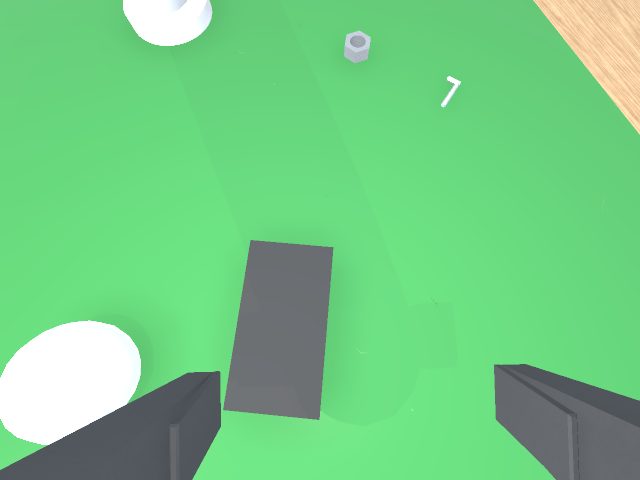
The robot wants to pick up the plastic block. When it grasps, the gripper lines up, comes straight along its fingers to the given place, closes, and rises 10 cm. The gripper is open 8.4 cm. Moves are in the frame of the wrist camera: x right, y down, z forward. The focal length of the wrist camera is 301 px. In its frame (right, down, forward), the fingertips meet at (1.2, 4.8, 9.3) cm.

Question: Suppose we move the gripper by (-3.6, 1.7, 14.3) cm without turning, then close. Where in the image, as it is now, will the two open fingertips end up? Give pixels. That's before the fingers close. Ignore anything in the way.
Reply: (234, 324) and (342, 321)

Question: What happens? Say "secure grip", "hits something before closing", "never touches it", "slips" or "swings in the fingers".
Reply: secure grip

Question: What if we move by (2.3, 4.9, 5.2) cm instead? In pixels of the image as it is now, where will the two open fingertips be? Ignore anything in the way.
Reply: (305, 443) and (479, 438)

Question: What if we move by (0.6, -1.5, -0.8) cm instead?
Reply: (231, 358) and (531, 351)
